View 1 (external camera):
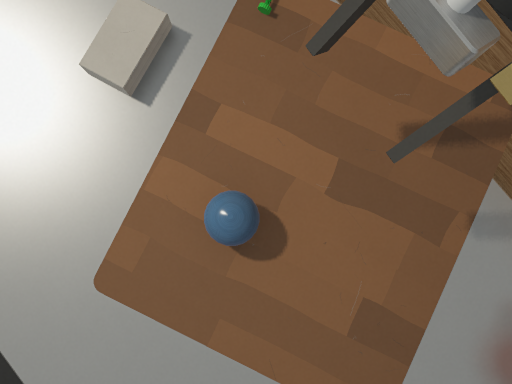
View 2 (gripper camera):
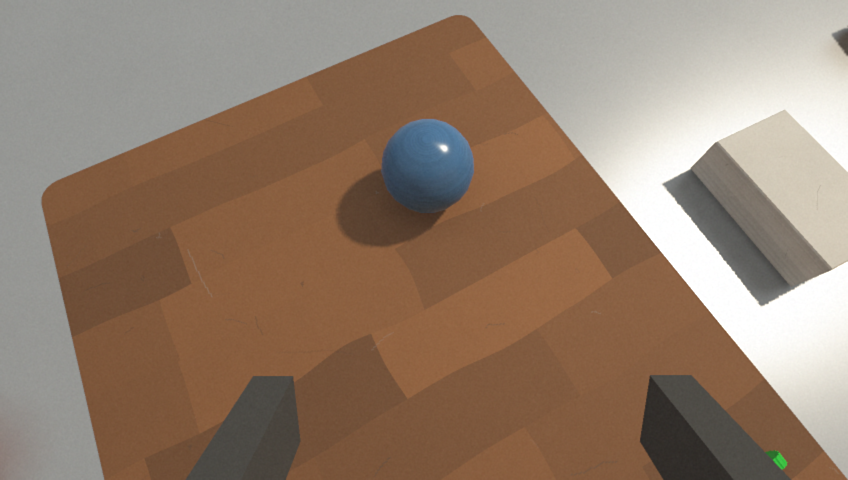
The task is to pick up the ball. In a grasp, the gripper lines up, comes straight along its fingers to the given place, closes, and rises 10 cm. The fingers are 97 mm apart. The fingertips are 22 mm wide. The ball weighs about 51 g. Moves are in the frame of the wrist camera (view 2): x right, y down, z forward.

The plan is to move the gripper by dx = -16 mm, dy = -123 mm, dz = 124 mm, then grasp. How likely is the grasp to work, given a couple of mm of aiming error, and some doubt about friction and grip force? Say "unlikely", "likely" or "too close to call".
unlikely

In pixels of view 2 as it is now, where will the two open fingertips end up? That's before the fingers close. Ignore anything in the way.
(332, 104) and (505, 102)

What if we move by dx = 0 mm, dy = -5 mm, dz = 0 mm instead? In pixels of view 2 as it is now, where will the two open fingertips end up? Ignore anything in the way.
(298, 388) and (642, 388)

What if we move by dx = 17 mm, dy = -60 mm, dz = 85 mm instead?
(384, 212) and (590, 210)
